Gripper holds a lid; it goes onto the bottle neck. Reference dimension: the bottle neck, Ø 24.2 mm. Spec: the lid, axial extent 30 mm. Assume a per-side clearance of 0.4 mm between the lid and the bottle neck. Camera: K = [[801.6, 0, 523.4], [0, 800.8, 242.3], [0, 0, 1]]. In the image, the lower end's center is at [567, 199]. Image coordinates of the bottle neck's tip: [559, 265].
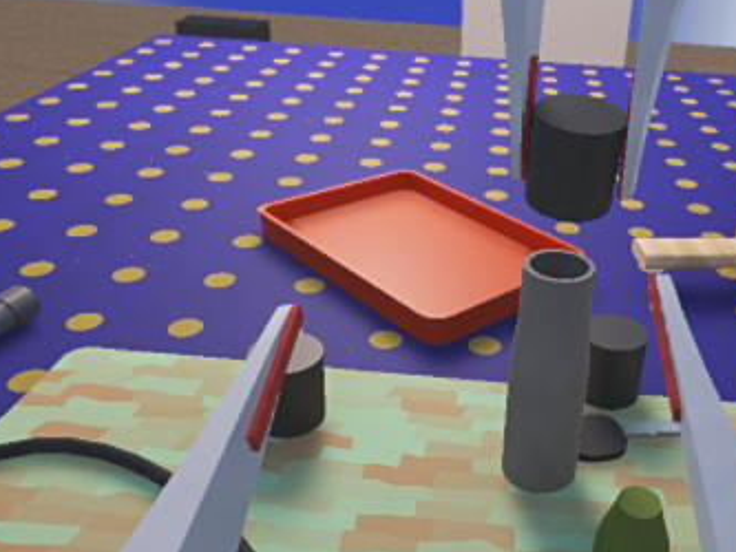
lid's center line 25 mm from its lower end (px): [578, 127]
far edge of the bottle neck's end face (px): [561, 249]
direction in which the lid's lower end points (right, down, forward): [-0.10, 0.83, 0.55]
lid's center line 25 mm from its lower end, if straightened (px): [575, 123]
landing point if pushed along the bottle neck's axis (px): [561, 263]
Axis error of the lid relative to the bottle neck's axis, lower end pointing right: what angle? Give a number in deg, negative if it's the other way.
-2.6
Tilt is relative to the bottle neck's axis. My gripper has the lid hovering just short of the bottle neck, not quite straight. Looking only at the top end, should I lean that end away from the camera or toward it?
Away from the camera.
